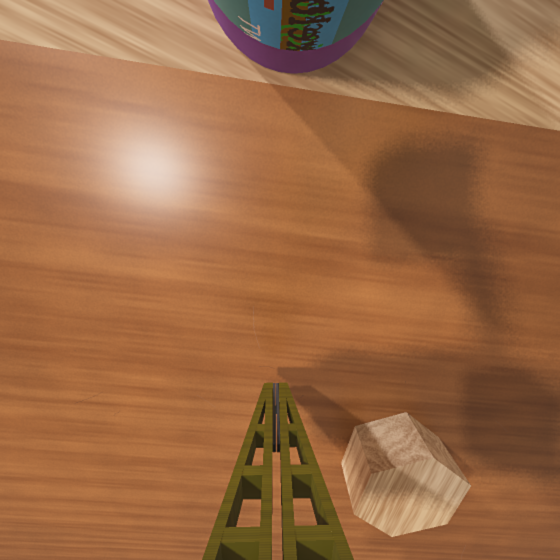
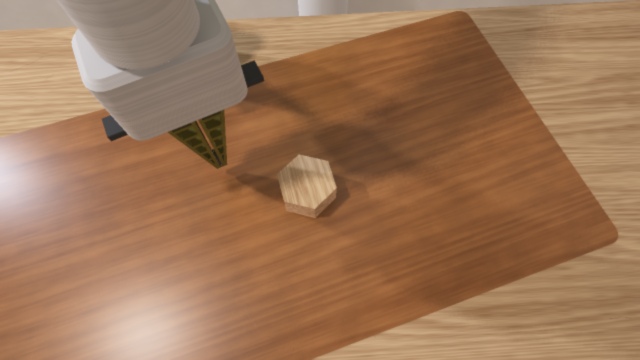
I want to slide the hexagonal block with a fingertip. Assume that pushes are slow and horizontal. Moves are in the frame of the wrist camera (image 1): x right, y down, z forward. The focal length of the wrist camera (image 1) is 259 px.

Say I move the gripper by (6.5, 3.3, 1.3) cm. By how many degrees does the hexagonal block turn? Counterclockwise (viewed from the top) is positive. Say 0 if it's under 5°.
-19

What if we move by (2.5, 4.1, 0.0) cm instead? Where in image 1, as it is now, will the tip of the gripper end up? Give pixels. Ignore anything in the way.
(333, 479)

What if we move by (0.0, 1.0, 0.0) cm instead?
(275, 410)

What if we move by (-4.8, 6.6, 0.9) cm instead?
(174, 518)

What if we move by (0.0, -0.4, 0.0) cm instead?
(275, 378)
